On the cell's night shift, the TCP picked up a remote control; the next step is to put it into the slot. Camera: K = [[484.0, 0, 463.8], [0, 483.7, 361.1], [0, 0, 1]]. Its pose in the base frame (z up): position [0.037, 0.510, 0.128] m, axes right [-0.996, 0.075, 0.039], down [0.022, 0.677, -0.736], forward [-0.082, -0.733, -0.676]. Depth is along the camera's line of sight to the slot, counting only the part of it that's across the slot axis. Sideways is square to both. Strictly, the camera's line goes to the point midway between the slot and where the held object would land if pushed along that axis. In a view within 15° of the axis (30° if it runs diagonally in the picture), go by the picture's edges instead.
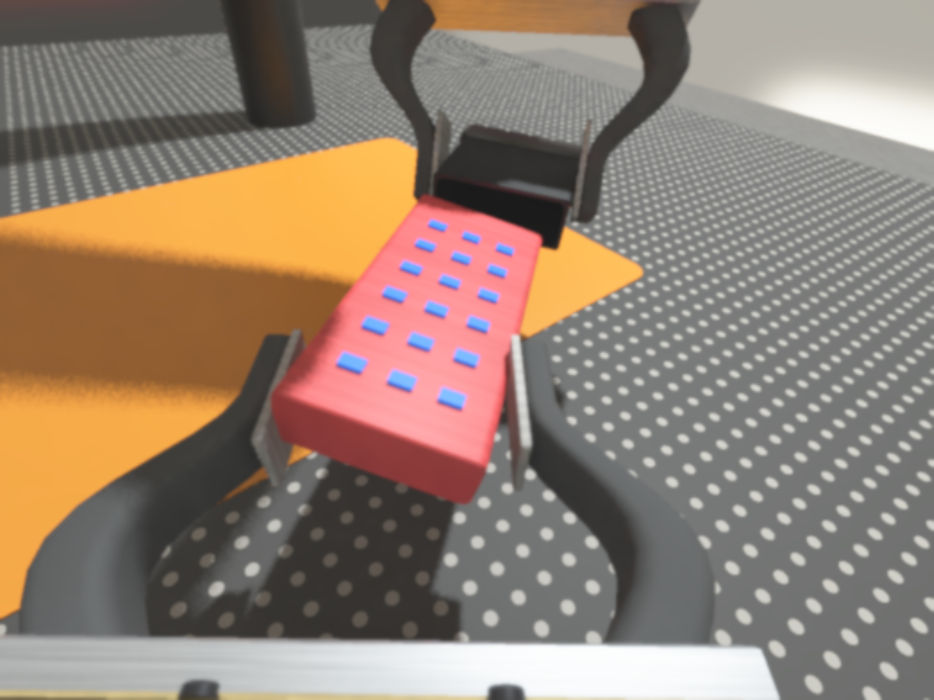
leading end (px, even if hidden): [477, 233]
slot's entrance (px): [497, 212]
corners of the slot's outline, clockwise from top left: [437, 176], [566, 203], [555, 247], [434, 219]
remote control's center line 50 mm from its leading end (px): [433, 325]
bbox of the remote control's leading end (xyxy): [415, 193, 542, 271]
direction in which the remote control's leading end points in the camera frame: [0.23, -0.64, 0.74]

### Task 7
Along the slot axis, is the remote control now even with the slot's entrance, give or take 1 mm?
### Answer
no
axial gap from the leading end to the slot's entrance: 5.6 mm
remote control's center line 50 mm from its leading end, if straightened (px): [425, 330]
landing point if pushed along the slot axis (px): [481, 225]

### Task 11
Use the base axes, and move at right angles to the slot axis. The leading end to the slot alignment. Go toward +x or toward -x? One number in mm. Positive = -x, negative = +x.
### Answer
4.4

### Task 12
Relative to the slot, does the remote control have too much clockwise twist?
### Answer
Yes.

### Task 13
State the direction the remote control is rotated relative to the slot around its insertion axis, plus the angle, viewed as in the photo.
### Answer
clockwise, 9°

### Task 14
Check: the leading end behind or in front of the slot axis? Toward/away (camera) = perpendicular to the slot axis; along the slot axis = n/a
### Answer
behind

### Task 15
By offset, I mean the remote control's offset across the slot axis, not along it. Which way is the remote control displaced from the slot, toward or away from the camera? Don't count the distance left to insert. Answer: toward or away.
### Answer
away

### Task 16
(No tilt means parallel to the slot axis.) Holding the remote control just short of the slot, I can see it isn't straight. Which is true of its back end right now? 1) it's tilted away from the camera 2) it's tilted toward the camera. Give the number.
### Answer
2

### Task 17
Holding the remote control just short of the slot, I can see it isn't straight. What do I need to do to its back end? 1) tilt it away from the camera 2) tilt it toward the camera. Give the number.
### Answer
1

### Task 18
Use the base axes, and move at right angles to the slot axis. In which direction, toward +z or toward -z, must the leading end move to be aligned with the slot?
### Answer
+z

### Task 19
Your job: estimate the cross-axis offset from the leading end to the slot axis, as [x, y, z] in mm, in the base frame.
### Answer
[-4.4, 1.7, 5.4]

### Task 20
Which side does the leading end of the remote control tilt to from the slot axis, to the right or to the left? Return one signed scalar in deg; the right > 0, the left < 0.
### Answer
-2

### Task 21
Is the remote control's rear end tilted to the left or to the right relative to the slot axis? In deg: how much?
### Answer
right, 2°

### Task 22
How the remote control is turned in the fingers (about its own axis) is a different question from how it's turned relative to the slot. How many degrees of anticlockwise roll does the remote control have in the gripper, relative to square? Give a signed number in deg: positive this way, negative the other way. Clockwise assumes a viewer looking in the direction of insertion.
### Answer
-13

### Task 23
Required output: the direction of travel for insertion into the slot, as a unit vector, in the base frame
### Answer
[-0.34, -0.94, 0.02]
